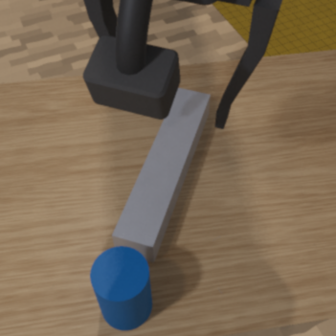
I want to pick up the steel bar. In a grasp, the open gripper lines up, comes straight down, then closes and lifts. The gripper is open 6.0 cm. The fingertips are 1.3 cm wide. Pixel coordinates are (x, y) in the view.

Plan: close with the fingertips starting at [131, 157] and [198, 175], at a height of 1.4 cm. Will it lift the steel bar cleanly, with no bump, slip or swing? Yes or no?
Yes
